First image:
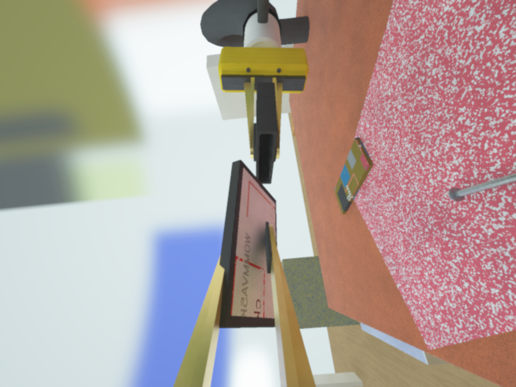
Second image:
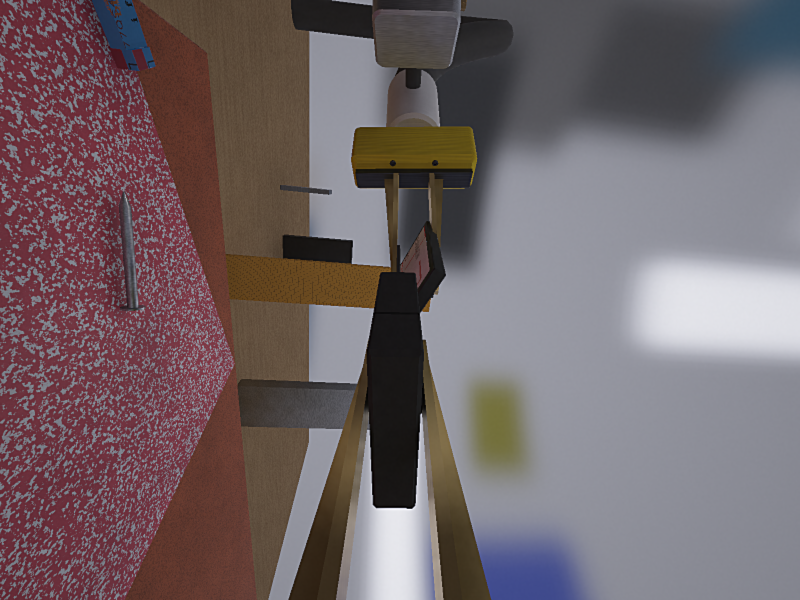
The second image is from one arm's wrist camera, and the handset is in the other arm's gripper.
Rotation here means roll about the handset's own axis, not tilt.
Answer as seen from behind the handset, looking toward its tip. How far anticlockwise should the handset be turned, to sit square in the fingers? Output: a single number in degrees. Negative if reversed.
-29
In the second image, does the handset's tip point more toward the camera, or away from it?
Toward
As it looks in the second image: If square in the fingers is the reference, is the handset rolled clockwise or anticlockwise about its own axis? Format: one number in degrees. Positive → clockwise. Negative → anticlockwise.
29
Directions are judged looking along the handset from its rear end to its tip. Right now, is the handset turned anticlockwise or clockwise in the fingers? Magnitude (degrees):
29° anticlockwise
